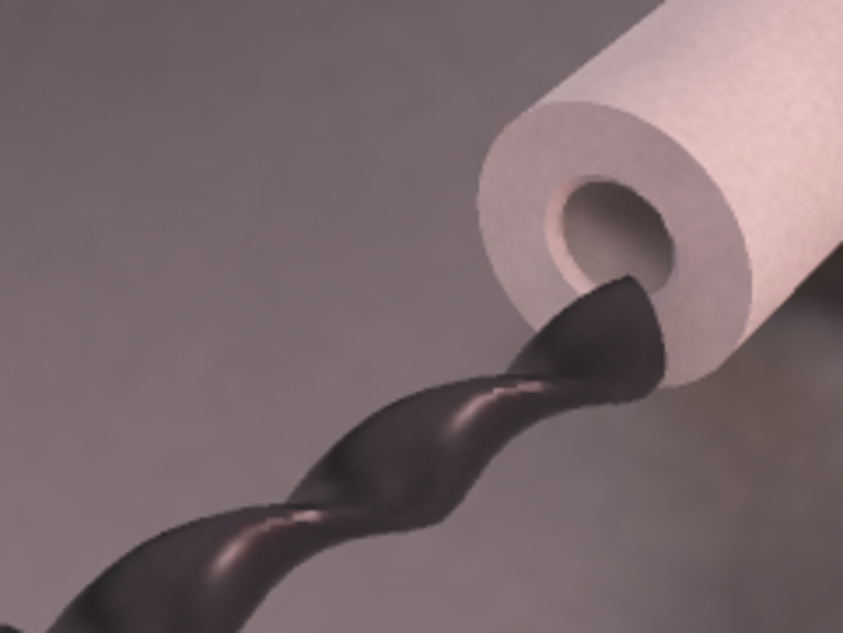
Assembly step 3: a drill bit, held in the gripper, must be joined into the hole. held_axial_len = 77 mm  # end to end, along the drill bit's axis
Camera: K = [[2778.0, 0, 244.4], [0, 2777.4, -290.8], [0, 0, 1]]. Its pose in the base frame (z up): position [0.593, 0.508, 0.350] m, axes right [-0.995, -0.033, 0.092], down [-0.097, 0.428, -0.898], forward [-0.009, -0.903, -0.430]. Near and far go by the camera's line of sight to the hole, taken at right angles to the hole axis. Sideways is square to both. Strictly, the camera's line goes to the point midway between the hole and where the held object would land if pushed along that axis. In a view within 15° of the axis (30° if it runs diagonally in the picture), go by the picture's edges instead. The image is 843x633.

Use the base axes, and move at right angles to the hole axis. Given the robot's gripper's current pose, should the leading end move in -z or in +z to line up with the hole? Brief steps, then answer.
Move down in the image ≈ -4.5 mm, along [-0.72, 0.50, -0.48]
Move away from the camera ≈ -0.8 mm, along [0.39, -0.27, -0.88]
z: -4.5 × -0.48 + -0.8 × -0.88 = 2.9 mm
Answer: +z

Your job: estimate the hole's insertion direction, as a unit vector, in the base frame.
[-0.57, -0.82, 0.00]

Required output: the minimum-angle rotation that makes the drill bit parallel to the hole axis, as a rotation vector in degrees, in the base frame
[1, 0, 11]

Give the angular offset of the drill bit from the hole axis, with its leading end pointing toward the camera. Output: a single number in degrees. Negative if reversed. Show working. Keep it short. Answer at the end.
If it were straight, the drill bit would be seen about 42° from end-on
It's seen about 49° from end-on
Its rear end leans 49 - 42 = 7° away from the camera, so its leading end points toward the camera
Answer: 7
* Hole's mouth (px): [610, 245]
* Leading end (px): [642, 329]
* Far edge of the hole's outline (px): [576, 277]
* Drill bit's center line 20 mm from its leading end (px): [385, 480]
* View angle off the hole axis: 42 degrees
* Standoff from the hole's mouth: 1.9 mm
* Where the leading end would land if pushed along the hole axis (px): [658, 313]
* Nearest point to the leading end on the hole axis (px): [593, 260]
